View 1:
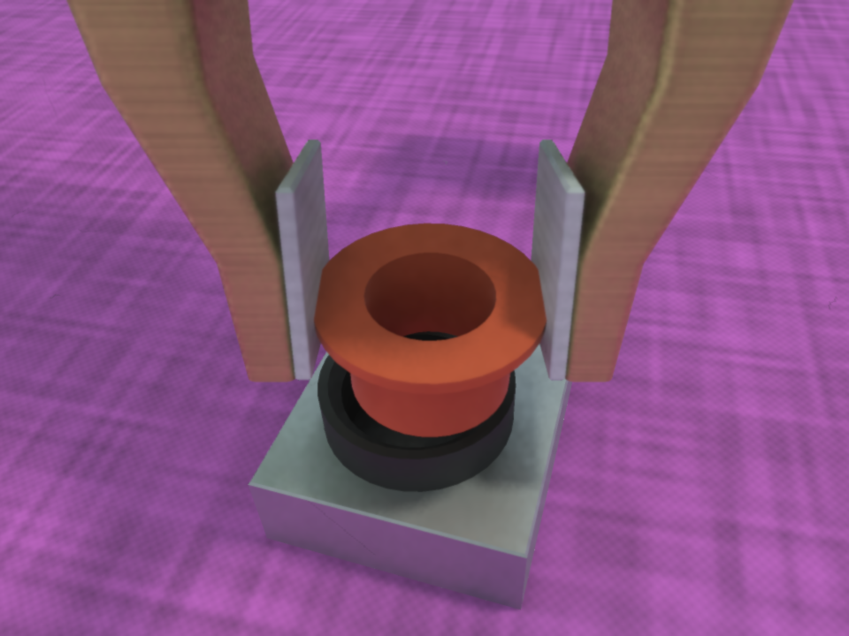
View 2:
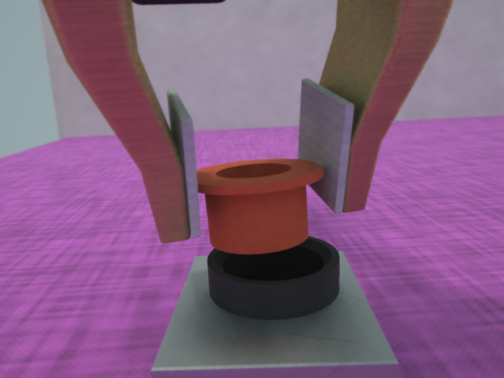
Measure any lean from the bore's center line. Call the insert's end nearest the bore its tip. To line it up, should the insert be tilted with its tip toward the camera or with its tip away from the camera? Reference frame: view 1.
Tilt it 2° with its tip toward the camera.
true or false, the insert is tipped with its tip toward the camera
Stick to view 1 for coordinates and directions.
false
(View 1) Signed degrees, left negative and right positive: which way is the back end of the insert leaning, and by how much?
+2°
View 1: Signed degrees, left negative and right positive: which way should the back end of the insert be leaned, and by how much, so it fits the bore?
-2°
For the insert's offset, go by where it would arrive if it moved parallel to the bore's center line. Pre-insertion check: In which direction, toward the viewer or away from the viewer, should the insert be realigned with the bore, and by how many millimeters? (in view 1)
Away from the viewer, 3.1 mm
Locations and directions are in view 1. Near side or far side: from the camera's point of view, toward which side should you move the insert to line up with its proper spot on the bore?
Far side
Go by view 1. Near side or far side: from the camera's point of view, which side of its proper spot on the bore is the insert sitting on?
Near side
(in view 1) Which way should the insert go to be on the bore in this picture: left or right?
left
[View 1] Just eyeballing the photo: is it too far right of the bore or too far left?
It's too far right.
